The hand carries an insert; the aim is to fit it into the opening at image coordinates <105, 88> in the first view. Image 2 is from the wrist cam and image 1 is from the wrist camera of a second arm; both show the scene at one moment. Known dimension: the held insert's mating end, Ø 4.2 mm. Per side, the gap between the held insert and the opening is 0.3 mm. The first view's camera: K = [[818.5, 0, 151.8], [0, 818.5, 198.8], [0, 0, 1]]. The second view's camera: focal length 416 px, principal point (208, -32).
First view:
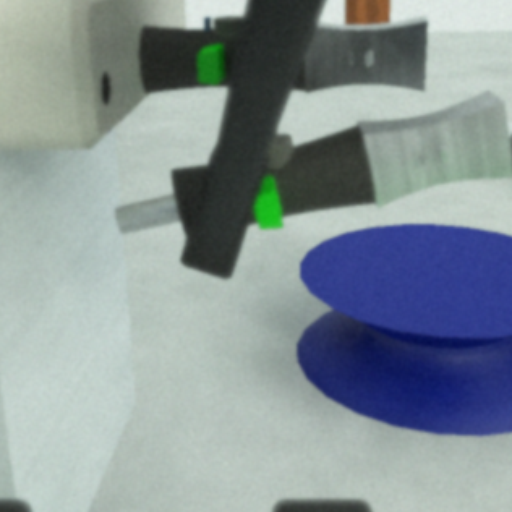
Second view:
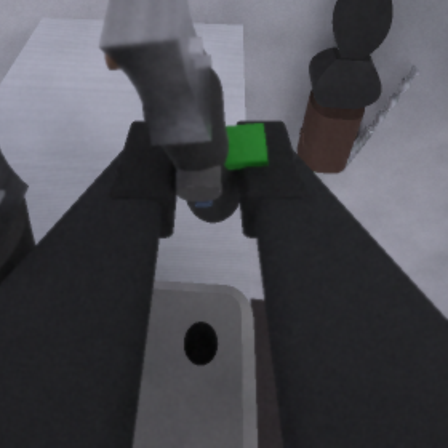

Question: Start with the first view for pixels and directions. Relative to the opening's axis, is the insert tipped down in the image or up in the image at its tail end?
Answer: Up
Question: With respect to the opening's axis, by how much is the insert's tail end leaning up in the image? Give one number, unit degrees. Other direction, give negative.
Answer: +13.6
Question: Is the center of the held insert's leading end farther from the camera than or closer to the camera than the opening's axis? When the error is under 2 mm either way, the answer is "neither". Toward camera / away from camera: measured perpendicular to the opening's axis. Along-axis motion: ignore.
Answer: Farther
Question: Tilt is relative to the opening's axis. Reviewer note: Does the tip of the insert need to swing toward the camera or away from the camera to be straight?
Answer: The tip needs to swing 4.6° away from the camera.
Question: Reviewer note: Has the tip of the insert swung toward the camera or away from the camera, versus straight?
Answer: The tip has swung 4.6° toward the camera.
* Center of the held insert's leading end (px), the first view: (119, 220)
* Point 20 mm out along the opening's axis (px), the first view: (247, 86)
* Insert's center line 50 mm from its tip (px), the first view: (470, 140)
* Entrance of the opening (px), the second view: (200, 342)
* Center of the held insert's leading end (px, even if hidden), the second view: (220, 203)
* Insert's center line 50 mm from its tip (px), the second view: (155, 23)
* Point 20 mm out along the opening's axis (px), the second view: (199, 275)
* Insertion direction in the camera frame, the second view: [0.00, 0.86, 0.52]
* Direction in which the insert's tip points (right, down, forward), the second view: [0.15, 0.73, 0.67]
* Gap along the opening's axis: 1 mm
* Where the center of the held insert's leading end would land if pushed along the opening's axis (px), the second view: (220, 206)
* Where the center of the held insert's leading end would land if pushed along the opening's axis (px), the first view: (111, 220)
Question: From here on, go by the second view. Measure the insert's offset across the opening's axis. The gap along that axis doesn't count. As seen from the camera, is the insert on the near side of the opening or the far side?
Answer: far
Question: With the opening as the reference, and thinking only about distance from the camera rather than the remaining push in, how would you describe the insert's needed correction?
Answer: Closer to the camera
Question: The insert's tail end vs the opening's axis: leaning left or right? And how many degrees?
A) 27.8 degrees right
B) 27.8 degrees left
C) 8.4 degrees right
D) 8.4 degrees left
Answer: D
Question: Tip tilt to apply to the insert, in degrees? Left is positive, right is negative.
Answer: +8.4°
